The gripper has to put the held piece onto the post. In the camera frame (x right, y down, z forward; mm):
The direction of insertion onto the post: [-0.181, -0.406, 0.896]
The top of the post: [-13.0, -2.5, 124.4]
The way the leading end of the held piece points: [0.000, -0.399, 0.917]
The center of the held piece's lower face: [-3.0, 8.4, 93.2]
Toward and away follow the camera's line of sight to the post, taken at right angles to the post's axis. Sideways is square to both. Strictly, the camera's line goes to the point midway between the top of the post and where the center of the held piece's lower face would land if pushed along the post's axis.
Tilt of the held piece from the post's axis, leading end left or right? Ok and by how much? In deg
Right, 10°
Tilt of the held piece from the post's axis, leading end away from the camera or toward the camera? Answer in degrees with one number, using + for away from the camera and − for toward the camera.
3
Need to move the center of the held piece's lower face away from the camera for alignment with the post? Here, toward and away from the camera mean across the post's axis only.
Yes
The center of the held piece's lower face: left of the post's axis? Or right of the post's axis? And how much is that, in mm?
Right, 4.4 mm
